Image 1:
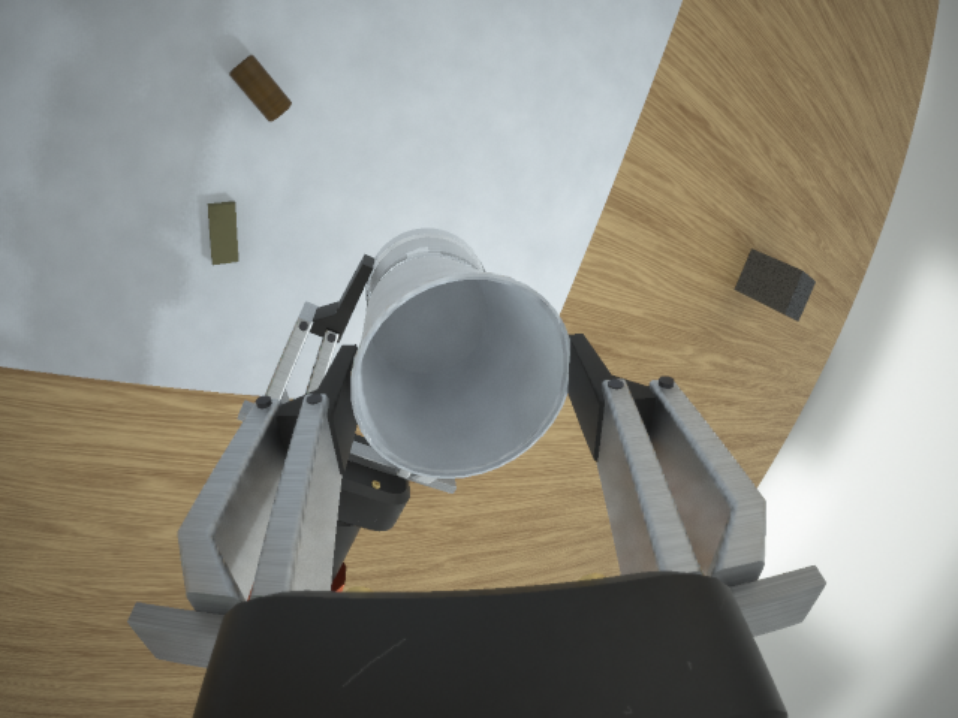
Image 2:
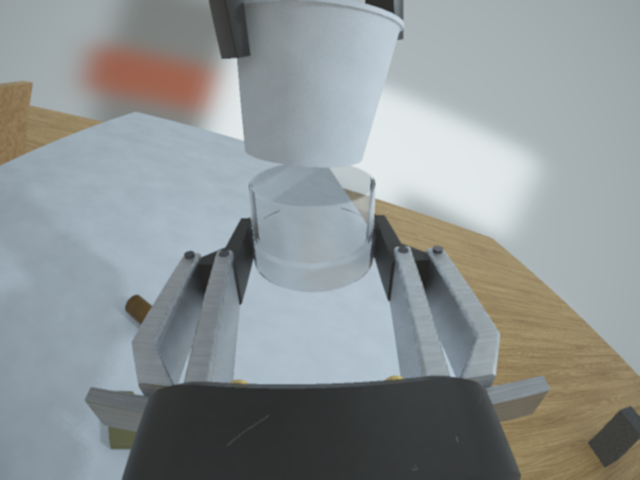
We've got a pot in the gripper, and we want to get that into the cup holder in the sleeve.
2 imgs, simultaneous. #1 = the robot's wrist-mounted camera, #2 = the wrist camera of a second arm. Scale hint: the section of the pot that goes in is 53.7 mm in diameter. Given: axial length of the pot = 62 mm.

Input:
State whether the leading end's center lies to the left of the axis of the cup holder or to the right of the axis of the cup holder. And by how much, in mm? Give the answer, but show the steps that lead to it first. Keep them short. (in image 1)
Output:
Leading end at [428, 317], cup holder at [431, 314]
Gap along the axis ≈ 13.1 mm
Pushed straight in, it lands at [426, 306]
Its miss has a component of 3.4 px to the left
Scale that way ≈ 2.22 px/mm
Offset = 3.4 / 2.22 = 1.5 mm
So: 1.5 mm left

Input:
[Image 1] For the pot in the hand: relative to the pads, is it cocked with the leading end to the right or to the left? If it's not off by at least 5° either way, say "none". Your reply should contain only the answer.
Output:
Left

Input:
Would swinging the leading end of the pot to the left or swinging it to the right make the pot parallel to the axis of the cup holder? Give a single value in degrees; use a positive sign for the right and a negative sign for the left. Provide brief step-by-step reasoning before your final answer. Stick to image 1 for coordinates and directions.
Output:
Leading end at [428, 317]
50 mm back along its center line: [457, 368]
If it were straight, that would be at [438, 373]
The difference has a component of 19.7 px to the right
At about 2.96 px/mm, that's 19.7 / 2.96 = 6.7 mm
Its tail end leans asin(6.7 / 50) = 8° that way, so its leading end points to the left
So: 8

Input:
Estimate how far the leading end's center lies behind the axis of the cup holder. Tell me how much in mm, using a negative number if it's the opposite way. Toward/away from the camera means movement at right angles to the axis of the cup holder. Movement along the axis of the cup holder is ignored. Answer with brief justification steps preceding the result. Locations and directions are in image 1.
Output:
Image 1: leading end at [428, 317], cup holder at [431, 314]
Image 2: leading end at [303, 152], cup holder at [312, 180]
Let g be the gap along the axis, d the offset away from image 1's camera, and s the offset to the right in image 1
s ≈ -1.5 mm
In image 1 it looks 1.2 mm out along the axis: 0.37 g + 0.93 d + 0.01 s = 1.2
In image 2 it looks 13.1 mm out along the axis: 0.93 g - 0.29 d + 0.21 s = 13.1
Solving: g = 13.2 mm, d = -3.9 mm
So: -3.9

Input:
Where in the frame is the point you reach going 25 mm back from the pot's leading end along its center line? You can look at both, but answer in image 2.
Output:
[308, 97]

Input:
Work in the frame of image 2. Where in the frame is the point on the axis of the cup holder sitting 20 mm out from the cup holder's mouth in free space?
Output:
[311, 138]

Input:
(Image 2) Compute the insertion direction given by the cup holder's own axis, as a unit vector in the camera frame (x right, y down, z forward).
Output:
[0.00, 0.87, 0.49]

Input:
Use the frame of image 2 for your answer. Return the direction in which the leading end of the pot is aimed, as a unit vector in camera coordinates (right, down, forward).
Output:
[-0.10, 0.90, 0.42]

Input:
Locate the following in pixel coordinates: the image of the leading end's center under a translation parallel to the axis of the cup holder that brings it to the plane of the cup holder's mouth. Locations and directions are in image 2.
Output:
[304, 178]
